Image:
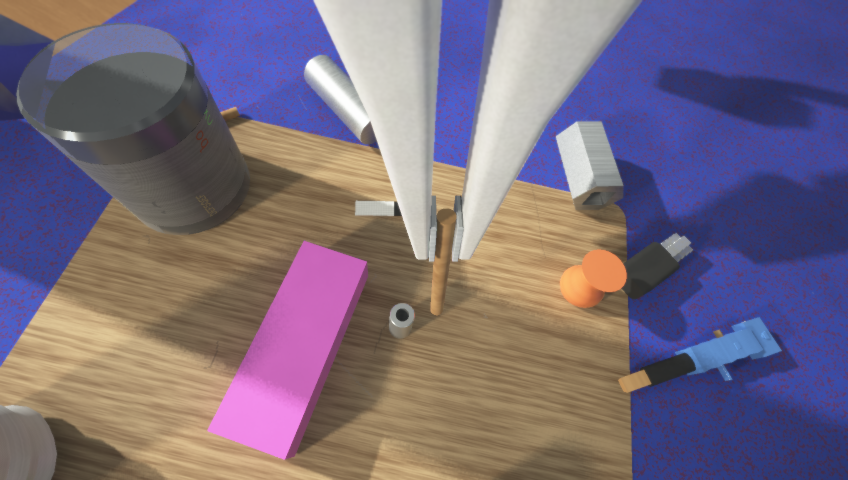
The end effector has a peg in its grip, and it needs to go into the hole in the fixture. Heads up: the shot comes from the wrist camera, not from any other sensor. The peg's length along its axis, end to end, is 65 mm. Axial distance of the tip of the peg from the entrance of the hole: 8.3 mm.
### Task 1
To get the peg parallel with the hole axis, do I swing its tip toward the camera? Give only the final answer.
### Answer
no
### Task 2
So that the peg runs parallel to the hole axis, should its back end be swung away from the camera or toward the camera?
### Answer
toward
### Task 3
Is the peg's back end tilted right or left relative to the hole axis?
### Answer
left
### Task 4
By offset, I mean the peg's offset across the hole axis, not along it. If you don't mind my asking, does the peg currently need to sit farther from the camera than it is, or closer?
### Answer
closer
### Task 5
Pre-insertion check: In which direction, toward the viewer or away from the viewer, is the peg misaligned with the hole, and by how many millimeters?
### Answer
Away from the viewer, 4.3 mm
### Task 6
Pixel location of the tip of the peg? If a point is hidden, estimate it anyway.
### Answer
x=436, y=309
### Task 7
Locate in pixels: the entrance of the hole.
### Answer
x=402, y=314
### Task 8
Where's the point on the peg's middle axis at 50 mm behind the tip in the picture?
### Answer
x=443, y=245
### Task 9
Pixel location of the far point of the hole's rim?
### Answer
x=404, y=308
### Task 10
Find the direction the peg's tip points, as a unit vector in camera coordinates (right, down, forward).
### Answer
[0.00, 0.52, 0.85]
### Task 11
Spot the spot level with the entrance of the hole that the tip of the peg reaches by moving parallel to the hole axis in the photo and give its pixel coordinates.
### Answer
x=434, y=314
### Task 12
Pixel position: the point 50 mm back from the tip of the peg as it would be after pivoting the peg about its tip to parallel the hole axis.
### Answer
x=458, y=260
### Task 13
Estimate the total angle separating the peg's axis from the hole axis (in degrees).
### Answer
7°
